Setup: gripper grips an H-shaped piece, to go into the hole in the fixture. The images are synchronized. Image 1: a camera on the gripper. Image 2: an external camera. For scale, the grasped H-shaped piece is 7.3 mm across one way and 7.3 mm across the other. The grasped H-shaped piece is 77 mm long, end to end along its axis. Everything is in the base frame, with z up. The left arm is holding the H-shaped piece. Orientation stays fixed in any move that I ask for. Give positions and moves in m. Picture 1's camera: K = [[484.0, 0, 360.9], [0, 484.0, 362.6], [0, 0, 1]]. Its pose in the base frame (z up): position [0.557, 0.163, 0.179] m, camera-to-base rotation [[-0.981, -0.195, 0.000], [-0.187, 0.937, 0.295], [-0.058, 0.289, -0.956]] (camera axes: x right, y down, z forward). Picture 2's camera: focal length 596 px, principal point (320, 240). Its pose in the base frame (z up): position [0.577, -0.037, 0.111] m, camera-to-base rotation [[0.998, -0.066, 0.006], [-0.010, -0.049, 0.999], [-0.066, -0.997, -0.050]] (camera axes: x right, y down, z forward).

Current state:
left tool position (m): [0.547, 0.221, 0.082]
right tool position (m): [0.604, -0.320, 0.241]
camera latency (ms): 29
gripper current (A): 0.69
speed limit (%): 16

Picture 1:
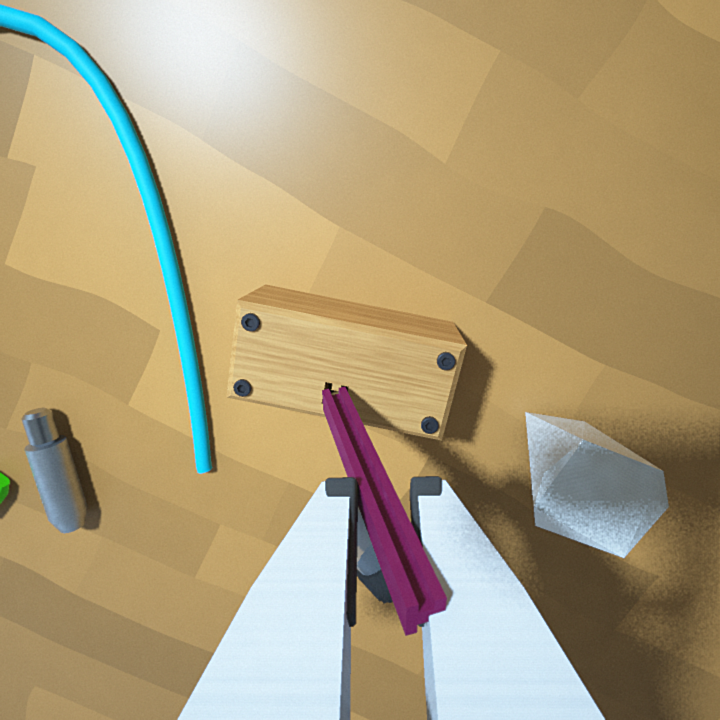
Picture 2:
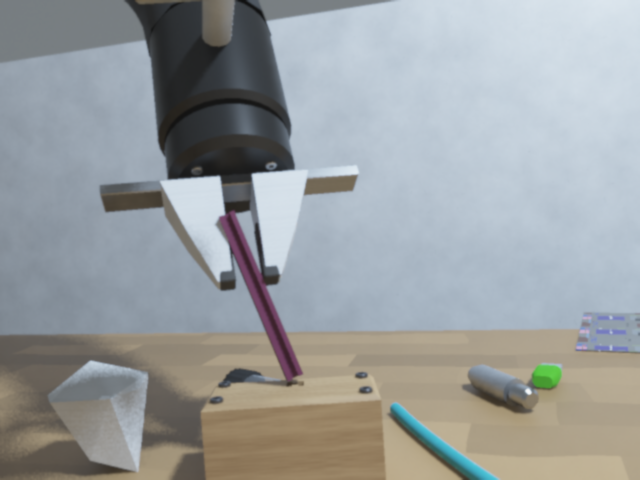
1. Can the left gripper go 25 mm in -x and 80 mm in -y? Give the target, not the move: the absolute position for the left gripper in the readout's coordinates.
[0.522, 0.141, 0.082]
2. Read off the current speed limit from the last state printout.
16%
